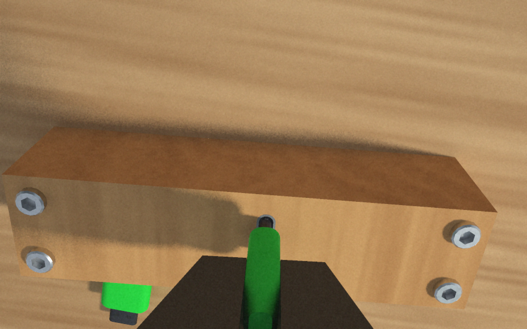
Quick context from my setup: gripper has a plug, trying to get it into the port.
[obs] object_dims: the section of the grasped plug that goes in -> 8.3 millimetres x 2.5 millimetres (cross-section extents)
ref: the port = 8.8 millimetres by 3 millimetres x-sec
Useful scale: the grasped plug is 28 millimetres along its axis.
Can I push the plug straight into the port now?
Yes. It's lined up and straight, so push it straight in.
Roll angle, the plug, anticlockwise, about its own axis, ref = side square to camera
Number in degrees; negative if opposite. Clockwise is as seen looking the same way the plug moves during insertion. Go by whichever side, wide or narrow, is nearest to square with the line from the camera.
0
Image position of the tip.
(264, 235)
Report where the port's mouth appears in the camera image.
(265, 233)
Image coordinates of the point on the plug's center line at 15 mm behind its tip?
(262, 280)
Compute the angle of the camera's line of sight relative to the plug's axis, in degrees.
33°
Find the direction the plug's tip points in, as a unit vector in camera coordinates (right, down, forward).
[0.04, -0.42, 0.91]
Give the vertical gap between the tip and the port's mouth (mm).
0 mm
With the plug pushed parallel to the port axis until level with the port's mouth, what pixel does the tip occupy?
(264, 234)
